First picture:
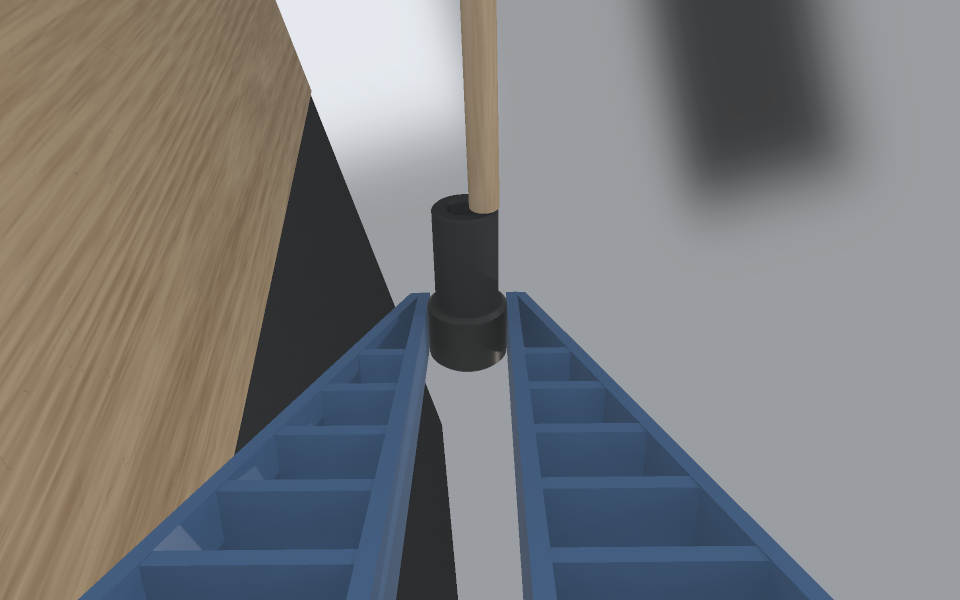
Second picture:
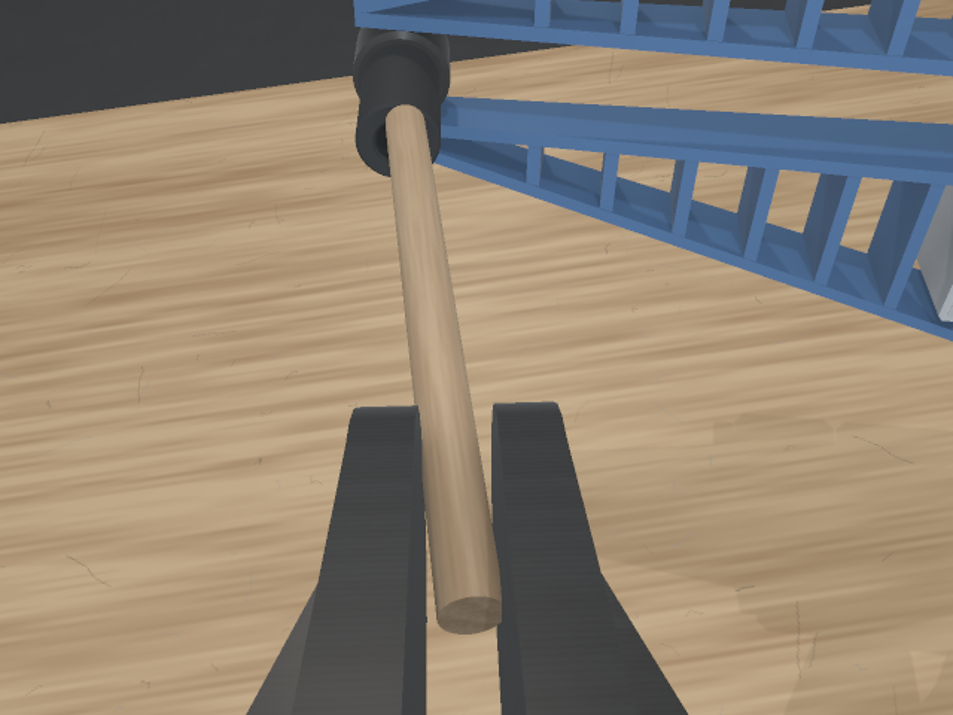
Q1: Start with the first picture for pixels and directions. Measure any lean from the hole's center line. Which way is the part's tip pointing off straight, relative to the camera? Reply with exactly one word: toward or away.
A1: away

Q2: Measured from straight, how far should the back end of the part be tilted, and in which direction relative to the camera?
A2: 5°, away from the camera

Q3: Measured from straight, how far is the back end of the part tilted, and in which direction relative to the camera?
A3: 5°, toward the camera

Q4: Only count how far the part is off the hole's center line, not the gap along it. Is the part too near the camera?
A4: Yes

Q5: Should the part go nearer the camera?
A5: No

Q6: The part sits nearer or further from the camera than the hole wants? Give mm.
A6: Nearer, 1.1 mm.

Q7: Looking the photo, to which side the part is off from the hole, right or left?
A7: Right

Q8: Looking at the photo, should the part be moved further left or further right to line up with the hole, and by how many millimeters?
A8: Further left, 3.2 mm

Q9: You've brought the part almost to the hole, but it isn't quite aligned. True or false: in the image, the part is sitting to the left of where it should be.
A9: False
